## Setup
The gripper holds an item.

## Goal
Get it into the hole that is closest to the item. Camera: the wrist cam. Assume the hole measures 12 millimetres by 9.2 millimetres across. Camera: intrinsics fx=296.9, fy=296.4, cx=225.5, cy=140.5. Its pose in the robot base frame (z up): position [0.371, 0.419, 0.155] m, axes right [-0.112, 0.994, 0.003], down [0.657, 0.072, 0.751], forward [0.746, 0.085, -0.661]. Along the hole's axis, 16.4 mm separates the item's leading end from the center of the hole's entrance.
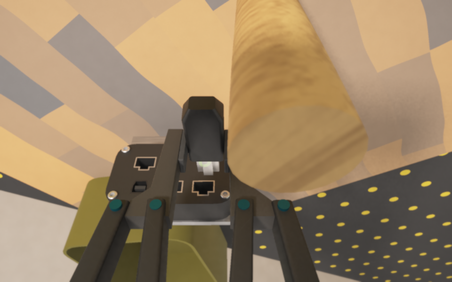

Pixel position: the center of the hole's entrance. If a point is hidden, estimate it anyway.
[203, 186]
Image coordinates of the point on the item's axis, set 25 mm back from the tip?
[206, 141]
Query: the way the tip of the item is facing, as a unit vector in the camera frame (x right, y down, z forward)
[0.01, 0.58, 0.82]
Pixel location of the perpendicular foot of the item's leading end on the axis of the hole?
[201, 170]
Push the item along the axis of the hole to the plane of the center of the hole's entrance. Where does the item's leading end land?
[210, 182]
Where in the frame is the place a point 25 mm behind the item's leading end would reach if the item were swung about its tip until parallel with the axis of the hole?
[206, 137]
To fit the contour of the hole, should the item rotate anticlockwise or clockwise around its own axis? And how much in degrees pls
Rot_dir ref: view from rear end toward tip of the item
0°
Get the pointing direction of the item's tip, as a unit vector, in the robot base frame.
[0.99, 0.12, -0.10]
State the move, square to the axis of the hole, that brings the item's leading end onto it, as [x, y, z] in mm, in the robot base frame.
[0.5, -3.9, 2.5]
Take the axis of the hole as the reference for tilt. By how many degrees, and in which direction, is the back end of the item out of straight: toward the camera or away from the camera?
6°, toward the camera
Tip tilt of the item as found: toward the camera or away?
As found, the tip is tilted 6° away from the camera.
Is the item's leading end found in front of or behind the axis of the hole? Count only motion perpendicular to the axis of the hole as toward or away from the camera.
Behind
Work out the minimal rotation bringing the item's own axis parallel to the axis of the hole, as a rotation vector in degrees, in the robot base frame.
[1, -6, 0]
